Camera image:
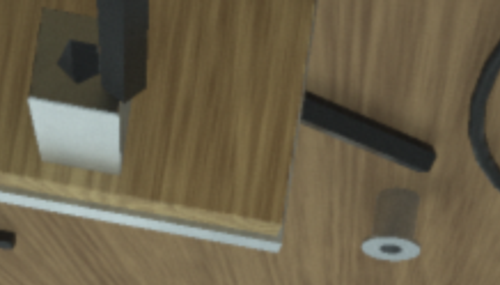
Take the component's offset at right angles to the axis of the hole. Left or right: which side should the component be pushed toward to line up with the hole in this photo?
left

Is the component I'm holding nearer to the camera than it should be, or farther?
It's nearer than it should be.

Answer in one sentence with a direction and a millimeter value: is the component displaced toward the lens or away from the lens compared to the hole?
It is displaced 5.7 mm toward the lens.

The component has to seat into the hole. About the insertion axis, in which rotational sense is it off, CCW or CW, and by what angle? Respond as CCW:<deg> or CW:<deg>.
CCW:9.7
